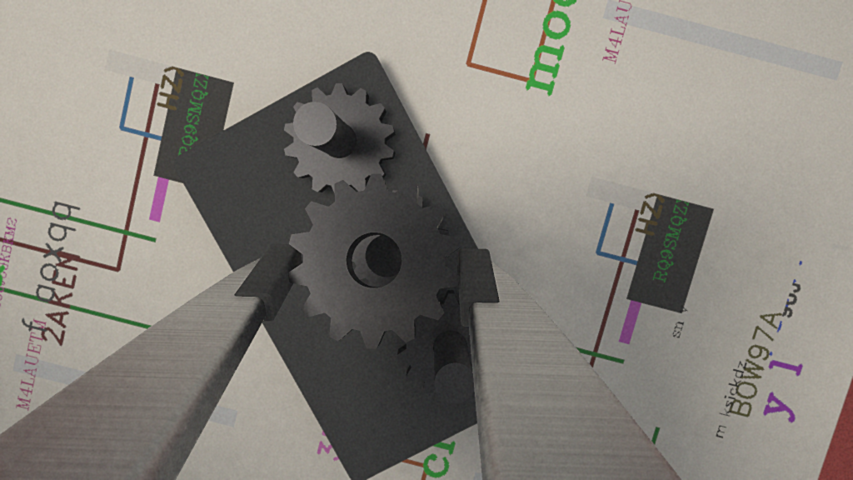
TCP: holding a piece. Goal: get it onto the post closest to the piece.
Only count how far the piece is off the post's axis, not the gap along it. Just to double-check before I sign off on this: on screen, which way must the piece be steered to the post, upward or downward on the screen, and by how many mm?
Downward, 1.2 mm
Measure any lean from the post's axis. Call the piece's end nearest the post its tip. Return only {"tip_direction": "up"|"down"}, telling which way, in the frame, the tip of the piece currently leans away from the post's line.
{"tip_direction": "down"}
